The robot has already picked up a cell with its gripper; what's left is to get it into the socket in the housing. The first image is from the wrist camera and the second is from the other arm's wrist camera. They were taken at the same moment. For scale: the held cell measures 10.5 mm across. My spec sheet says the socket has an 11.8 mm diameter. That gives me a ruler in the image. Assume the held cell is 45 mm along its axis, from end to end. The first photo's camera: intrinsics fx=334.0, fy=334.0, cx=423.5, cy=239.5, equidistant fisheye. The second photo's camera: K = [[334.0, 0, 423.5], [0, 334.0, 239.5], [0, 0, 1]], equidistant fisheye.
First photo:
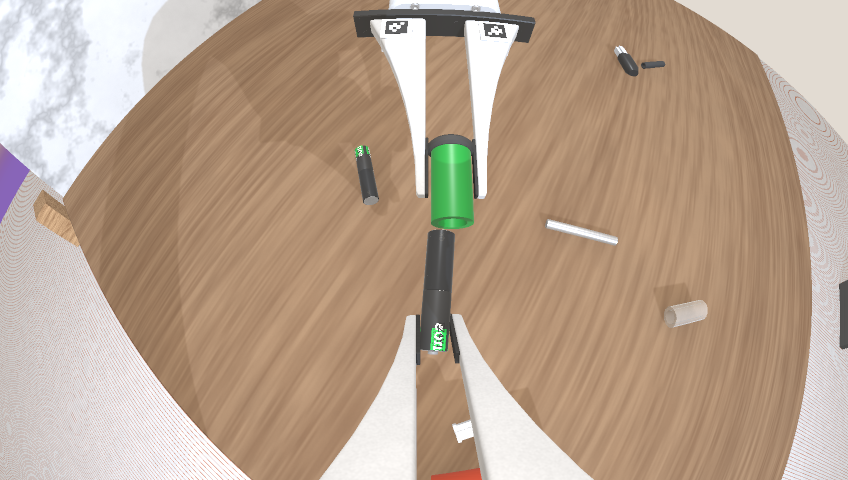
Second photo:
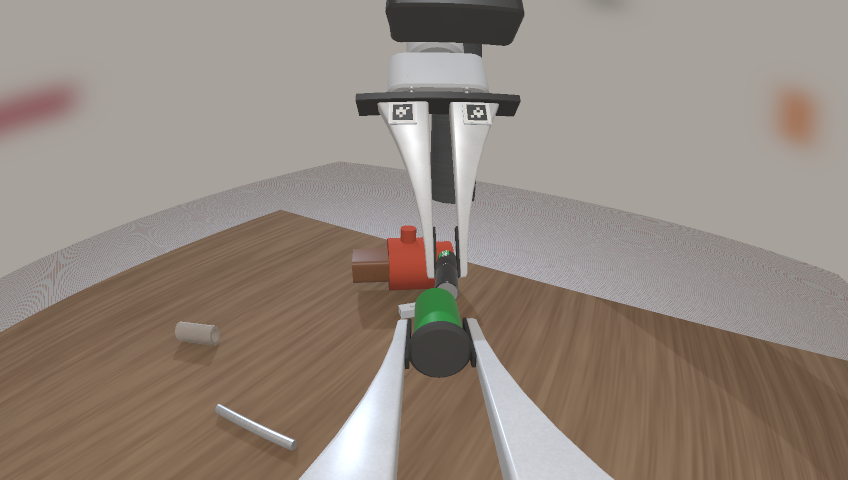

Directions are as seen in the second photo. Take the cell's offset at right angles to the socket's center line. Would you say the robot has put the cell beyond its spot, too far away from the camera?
No
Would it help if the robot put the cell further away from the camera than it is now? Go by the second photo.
Yes
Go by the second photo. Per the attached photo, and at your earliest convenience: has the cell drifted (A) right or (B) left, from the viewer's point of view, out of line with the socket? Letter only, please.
A
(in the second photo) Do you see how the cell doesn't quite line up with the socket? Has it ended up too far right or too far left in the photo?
It's ended up too far right.
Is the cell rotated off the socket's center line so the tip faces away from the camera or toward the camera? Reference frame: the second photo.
Away
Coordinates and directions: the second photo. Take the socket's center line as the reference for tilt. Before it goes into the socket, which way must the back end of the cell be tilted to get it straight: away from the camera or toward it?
The back end must be tilted 2° away from the camera.
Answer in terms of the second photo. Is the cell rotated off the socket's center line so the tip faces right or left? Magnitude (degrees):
5° left
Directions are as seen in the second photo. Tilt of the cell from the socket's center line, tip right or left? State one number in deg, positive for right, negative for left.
-5
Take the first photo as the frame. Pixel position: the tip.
(441,233)
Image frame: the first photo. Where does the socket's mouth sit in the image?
(452,223)
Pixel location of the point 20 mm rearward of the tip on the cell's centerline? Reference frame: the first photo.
(437,285)
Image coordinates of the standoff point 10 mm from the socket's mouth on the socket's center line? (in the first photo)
(452,247)
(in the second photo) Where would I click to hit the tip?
(446,293)
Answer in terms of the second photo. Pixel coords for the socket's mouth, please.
(435,307)
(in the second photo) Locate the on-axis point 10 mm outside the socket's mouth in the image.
(434,297)
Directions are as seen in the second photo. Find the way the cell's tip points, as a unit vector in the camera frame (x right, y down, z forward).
[-0.07, 0.27, -0.96]
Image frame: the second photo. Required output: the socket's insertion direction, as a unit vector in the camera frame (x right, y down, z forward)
[0.01, 0.22, -0.97]
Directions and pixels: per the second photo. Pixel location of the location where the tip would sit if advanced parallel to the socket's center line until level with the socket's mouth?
(447,298)
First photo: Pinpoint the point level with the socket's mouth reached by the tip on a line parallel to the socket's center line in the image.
(441,220)
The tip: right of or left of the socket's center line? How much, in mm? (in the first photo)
4.4 mm left
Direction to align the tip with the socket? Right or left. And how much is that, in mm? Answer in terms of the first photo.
4.4 mm right
